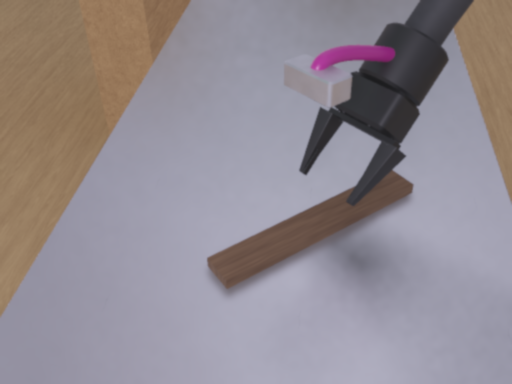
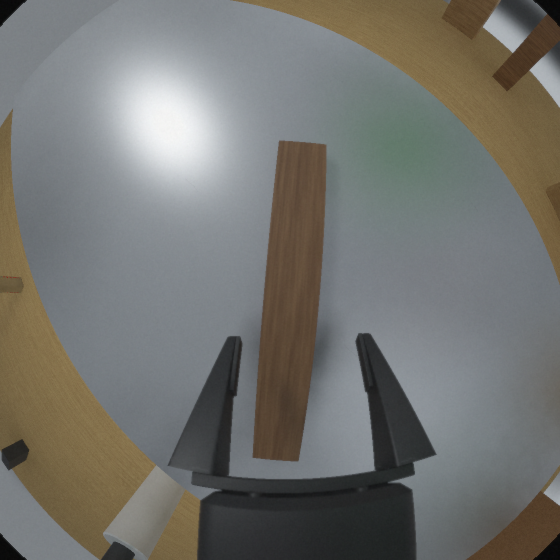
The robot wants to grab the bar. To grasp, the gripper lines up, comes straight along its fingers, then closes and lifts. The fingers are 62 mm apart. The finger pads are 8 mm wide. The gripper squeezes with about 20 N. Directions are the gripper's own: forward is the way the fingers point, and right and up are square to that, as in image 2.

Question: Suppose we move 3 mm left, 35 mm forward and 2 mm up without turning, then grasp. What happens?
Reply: The fingers miss it, and close on air.

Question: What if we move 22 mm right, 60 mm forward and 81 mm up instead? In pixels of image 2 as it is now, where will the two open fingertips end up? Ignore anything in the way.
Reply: (278, 150) and (389, 156)

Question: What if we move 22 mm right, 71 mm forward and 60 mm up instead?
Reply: (280, 179) and (378, 182)
